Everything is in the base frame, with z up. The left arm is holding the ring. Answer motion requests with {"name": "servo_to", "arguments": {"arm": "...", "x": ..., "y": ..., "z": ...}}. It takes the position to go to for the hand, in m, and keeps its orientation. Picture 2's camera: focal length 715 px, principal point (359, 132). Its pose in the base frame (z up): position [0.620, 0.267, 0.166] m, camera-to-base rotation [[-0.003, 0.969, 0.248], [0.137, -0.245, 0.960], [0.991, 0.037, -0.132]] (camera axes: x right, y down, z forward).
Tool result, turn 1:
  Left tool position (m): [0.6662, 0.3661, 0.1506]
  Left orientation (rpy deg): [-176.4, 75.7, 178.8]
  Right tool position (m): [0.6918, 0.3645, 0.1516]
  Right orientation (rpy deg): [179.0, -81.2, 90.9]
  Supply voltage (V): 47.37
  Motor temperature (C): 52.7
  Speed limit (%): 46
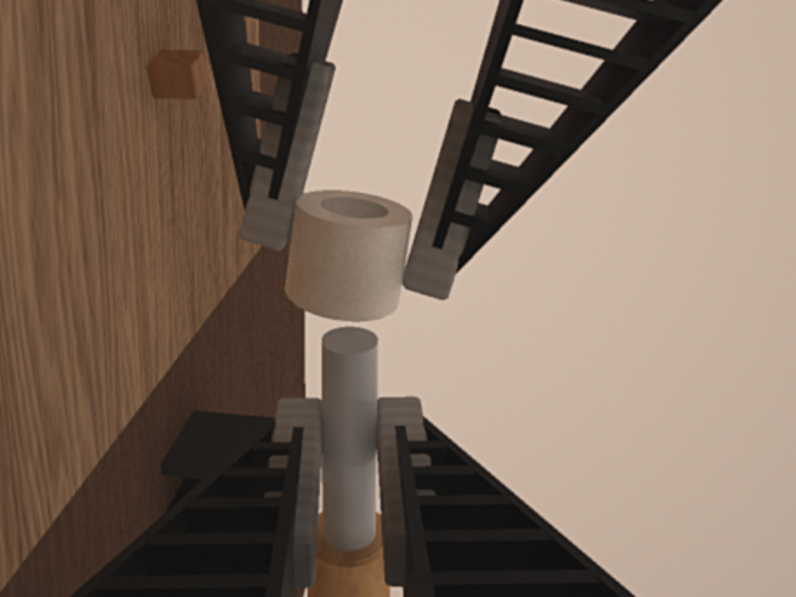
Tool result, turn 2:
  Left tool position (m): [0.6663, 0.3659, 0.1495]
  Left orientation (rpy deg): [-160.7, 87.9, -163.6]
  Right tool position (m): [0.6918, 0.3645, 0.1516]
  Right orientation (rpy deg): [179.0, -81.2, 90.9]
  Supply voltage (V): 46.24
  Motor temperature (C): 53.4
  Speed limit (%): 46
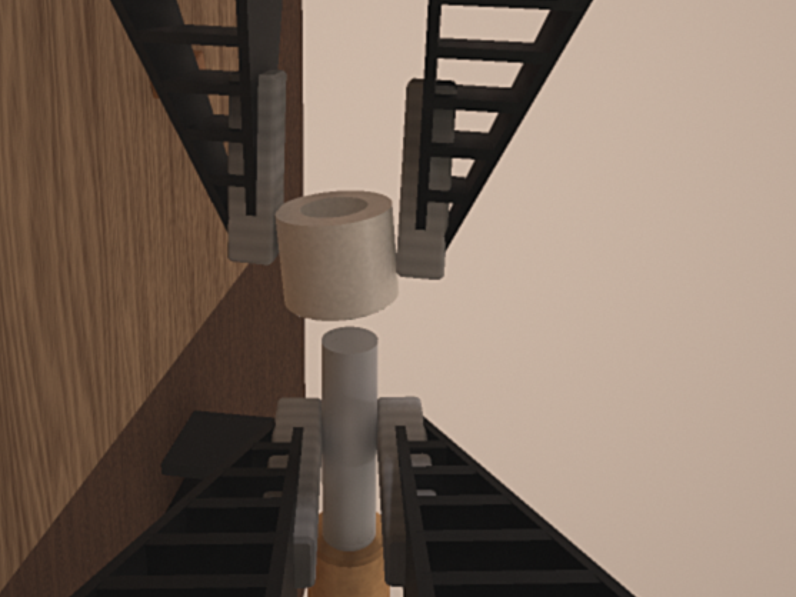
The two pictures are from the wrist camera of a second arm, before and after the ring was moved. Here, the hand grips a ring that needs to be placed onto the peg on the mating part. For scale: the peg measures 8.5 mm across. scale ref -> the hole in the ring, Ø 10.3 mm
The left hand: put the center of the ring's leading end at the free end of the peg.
{"name": "servo_to", "arguments": {"arm": "left", "x": 0.6716, "y": 0.3625, "z": 0.1512}}
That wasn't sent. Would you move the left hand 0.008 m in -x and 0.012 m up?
{"name": "servo_to", "arguments": {"arm": "left", "x": 0.6583, "y": 0.3659, "z": 0.1615}}
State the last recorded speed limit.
46%
